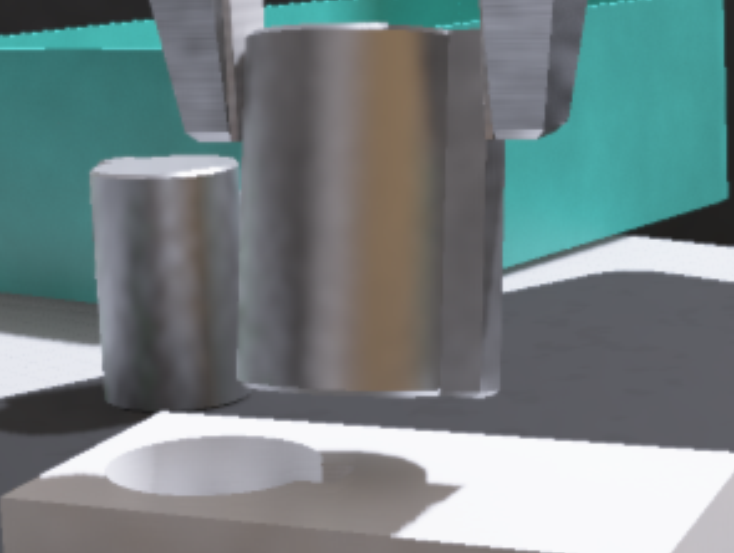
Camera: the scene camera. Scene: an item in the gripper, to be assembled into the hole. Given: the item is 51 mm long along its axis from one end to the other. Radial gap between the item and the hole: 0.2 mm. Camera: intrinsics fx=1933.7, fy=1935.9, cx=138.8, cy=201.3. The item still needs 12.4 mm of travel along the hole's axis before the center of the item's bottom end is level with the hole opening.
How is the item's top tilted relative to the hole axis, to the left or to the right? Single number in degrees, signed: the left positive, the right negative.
-5

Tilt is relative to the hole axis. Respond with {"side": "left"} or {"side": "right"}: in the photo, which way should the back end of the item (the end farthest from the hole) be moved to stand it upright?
{"side": "left"}

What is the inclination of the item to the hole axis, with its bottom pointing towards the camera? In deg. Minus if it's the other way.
9

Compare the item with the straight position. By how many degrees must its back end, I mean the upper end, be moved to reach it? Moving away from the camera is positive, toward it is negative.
-9°

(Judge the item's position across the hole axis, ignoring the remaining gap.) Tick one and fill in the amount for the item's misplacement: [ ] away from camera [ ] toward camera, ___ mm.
Toward camera, 7.5 mm

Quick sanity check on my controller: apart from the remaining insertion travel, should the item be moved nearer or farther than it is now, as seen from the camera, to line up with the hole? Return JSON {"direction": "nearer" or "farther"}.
{"direction": "farther"}

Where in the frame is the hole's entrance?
(213, 463)

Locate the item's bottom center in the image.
(347, 387)

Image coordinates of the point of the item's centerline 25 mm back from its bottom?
(352, 214)

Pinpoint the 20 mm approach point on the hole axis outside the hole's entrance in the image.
(205, 332)

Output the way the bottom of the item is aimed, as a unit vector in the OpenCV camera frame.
[-0.03, 1.00, -0.02]

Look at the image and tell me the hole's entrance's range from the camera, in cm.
29.3 cm

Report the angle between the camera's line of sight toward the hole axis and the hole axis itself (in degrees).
74 degrees

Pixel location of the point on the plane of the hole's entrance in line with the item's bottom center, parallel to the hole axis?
(351, 471)

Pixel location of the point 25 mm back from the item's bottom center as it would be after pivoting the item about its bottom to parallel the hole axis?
(339, 216)

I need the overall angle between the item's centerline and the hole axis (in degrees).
10 degrees
